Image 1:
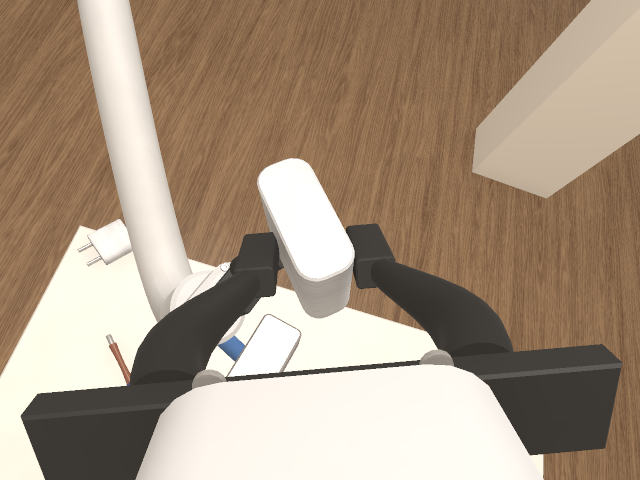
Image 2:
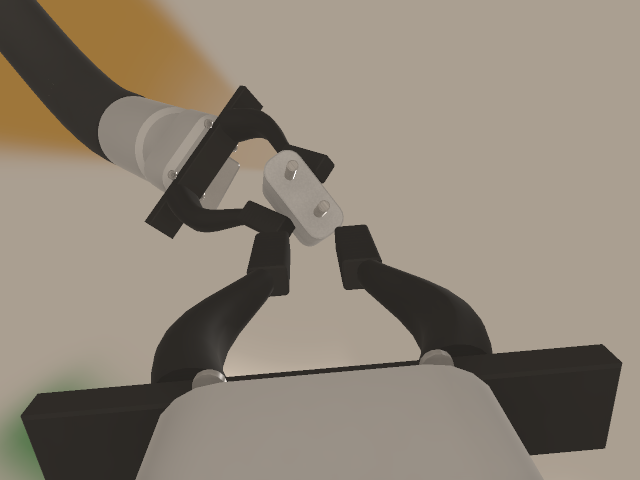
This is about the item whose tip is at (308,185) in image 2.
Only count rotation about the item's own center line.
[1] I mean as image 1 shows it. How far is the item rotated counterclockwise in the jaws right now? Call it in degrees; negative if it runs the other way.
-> 20

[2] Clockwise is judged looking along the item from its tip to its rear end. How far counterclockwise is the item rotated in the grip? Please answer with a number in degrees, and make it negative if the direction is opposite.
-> -20

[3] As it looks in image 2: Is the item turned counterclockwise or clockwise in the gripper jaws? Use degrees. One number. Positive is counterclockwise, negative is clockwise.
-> -20
